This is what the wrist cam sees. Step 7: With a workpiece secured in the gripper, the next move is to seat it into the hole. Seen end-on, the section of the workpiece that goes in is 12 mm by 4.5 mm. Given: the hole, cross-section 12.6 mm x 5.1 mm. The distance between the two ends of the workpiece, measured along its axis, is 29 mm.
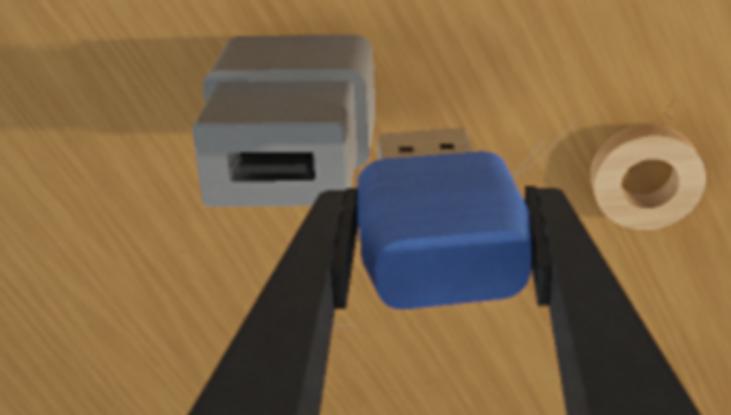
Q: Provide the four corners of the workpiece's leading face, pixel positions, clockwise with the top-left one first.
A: (377, 133), (465, 126), (465, 156), (378, 163)
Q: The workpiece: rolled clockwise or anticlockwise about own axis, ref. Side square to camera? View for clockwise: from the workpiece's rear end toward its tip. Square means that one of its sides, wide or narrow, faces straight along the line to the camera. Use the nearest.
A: clockwise
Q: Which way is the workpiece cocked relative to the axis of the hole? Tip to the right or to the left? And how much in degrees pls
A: left, 6°
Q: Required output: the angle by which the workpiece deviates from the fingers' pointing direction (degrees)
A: 10°
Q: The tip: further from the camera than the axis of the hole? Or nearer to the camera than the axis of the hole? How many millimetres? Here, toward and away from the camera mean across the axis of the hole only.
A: nearer, 11 mm
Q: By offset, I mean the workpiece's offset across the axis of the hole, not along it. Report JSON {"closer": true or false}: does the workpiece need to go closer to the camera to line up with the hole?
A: {"closer": false}
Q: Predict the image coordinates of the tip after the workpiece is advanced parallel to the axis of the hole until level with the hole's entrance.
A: (422, 128)
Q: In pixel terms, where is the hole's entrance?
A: (271, 166)
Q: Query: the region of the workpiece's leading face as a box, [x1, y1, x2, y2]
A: [377, 126, 465, 163]
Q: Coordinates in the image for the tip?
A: (422, 144)
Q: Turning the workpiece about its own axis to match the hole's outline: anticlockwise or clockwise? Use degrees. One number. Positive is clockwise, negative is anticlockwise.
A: 0
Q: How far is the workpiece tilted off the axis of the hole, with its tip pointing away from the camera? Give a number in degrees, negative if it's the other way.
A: 8
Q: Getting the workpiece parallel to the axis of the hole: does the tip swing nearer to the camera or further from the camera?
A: nearer
